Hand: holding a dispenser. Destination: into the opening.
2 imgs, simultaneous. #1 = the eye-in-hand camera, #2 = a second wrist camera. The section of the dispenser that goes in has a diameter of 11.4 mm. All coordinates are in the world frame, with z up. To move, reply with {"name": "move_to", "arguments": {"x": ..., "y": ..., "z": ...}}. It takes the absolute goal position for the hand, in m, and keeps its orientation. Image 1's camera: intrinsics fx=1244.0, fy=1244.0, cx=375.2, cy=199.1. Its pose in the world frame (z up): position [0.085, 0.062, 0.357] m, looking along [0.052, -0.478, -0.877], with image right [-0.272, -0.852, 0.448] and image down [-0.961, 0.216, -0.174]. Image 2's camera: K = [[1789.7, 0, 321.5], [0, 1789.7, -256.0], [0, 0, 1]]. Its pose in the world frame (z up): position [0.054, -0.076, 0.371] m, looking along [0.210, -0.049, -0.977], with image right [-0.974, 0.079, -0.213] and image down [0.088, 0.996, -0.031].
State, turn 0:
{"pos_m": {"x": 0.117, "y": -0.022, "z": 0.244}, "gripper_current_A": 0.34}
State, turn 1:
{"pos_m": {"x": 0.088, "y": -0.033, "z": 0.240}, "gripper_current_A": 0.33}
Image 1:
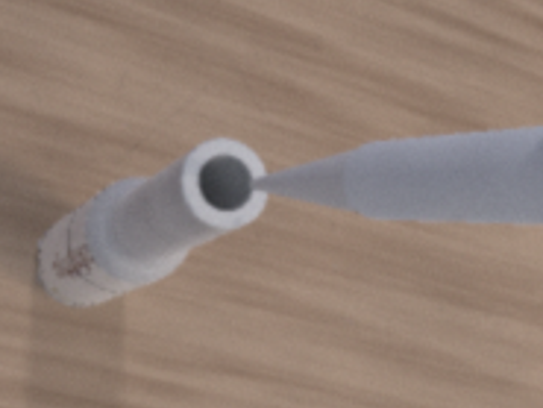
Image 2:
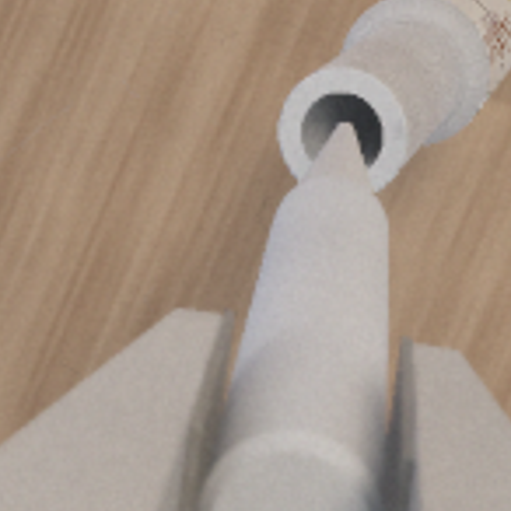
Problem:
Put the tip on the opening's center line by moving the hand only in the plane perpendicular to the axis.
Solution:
{"name": "move_to", "arguments": {"x": 0.090, "y": -0.031, "z": 0.240}}

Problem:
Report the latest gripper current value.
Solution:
0.33 A

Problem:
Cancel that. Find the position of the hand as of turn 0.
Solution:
{"x": 0.117, "y": -0.022, "z": 0.244}
